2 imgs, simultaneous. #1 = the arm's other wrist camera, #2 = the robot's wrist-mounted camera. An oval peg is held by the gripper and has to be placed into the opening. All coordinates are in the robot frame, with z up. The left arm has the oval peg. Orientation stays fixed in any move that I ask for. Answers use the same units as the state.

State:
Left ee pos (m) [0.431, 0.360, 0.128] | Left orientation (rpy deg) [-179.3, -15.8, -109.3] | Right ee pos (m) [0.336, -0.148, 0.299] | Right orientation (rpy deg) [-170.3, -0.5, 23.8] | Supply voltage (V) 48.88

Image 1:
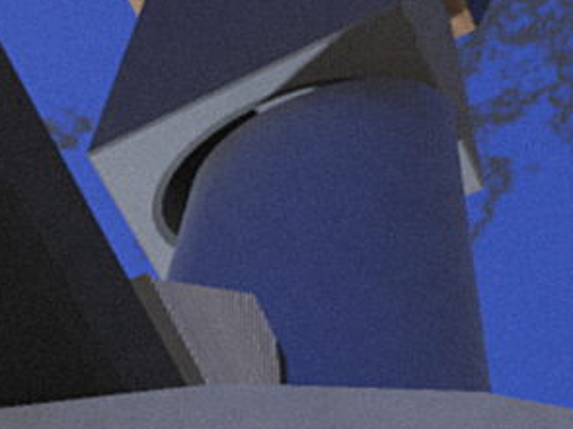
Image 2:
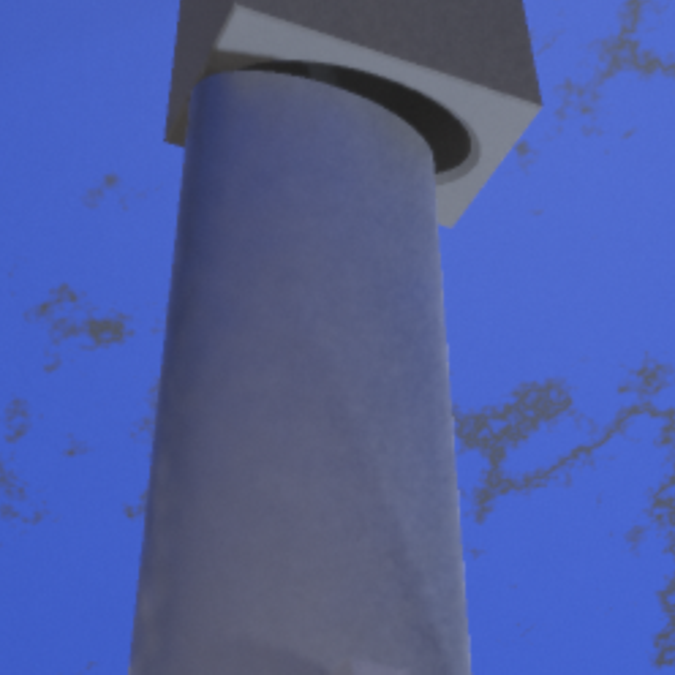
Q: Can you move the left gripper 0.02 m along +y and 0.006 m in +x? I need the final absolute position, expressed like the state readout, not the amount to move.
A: [0.437, 0.380, 0.128]

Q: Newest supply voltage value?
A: 48.88 V
